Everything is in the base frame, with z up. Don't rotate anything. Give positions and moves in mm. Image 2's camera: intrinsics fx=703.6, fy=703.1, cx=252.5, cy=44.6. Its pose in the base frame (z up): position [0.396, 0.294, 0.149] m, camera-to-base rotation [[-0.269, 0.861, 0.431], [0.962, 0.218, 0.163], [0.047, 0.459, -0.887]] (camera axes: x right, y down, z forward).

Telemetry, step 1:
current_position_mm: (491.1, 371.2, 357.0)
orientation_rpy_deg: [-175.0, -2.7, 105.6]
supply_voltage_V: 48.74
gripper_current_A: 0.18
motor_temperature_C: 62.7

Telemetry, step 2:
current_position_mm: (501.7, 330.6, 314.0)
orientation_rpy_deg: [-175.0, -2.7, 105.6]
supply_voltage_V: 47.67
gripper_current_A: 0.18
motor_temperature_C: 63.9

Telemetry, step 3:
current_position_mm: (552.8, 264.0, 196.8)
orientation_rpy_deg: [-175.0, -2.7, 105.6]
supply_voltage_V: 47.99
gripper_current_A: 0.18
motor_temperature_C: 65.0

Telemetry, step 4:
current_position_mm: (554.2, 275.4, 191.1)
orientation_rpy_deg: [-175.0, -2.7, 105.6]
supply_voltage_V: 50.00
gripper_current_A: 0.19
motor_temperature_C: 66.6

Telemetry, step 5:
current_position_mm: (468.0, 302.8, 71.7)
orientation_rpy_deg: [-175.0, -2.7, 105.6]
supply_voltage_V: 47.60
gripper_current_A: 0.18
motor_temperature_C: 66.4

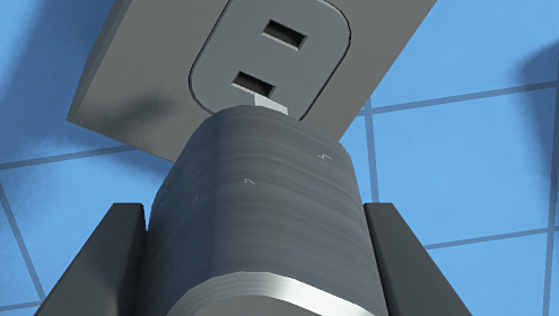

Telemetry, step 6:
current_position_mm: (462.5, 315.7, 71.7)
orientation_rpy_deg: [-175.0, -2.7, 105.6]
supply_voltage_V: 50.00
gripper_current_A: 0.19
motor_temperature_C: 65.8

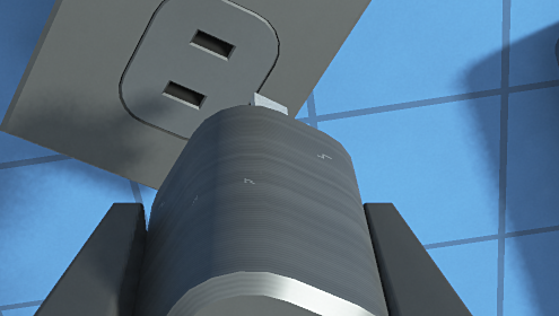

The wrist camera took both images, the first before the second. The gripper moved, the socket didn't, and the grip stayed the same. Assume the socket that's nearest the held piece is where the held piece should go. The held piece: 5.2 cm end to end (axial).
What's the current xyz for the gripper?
(462.5, 315.7, 71.7)
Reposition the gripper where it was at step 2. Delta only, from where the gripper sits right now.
(39.2, 14.9, 242.3)
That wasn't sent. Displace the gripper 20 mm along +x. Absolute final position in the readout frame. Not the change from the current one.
(482.5, 315.7, 71.7)
